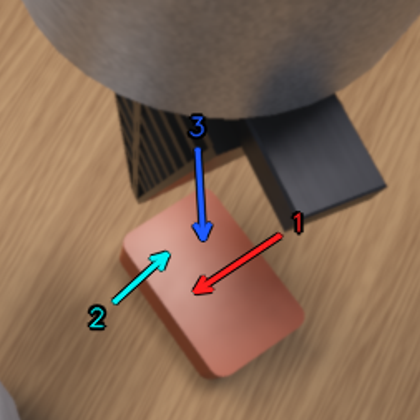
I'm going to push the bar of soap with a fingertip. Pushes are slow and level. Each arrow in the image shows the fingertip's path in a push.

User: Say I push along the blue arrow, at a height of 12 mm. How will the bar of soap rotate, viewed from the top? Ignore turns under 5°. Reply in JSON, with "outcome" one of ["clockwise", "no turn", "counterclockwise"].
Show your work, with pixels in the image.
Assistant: The push goes from [197, 149] to [203, 238].
In the image, it goes mostly down.
The center of mass is at [206, 285].
The push's line passes through the center of mass.
Pushing down, through the center of mass, slides it with almost no turn.
Answer: {"outcome": "no turn"}
